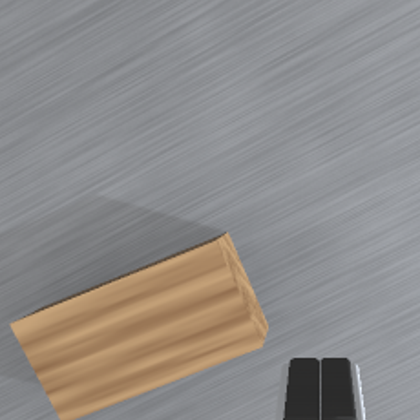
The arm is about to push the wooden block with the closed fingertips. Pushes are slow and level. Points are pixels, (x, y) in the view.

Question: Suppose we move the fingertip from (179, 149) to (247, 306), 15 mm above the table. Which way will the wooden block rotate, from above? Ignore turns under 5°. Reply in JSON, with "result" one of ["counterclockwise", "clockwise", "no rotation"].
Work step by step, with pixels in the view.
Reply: In the view, it goes mostly down.
The center of mass is at (147, 325).
The push's line passes right of the center of mass.
Pushing down, right of the center of mass, turns it clockwise.
Answer: {"result": "clockwise"}
